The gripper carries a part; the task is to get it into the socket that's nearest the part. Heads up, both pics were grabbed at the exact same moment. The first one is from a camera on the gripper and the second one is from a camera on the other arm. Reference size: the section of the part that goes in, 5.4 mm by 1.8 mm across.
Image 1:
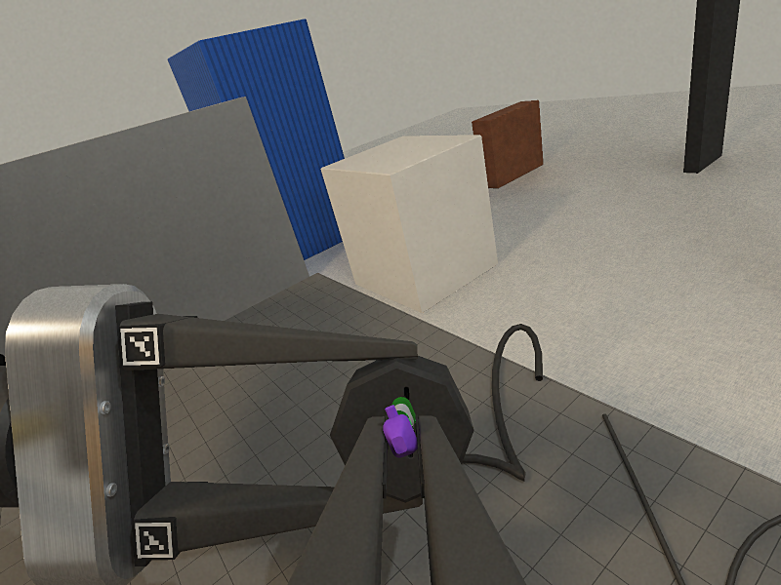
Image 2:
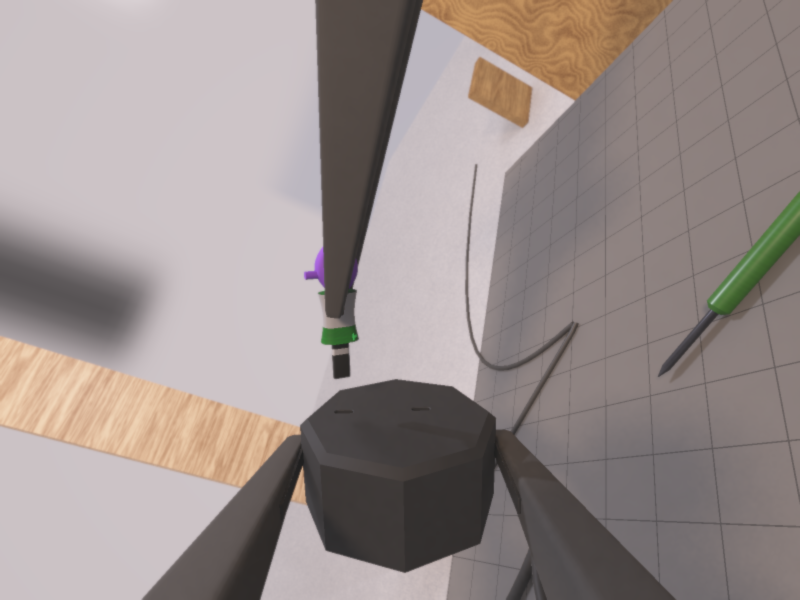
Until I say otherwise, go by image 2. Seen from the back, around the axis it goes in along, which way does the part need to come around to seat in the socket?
Clockwise

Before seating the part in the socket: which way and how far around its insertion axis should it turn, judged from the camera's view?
clockwise 19°

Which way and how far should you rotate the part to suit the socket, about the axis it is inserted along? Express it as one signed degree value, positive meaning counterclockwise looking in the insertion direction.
-19°

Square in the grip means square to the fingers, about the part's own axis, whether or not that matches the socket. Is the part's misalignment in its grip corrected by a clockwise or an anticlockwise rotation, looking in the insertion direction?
Clockwise
